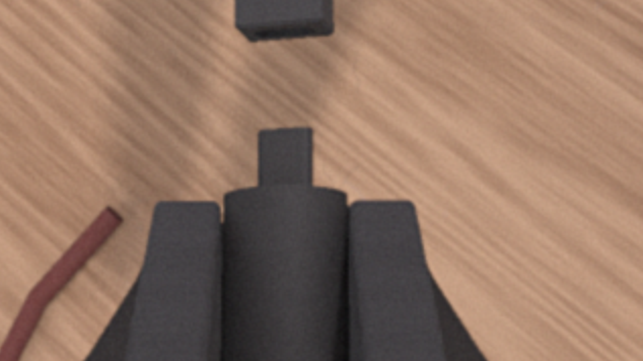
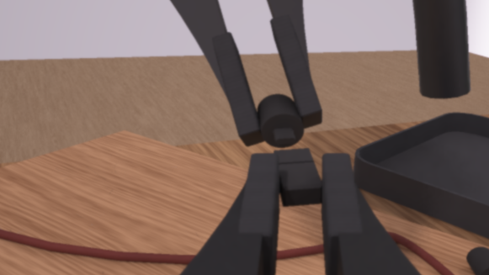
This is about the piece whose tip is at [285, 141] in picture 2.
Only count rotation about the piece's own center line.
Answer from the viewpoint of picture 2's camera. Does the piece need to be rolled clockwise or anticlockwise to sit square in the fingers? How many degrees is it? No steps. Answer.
15° anticlockwise
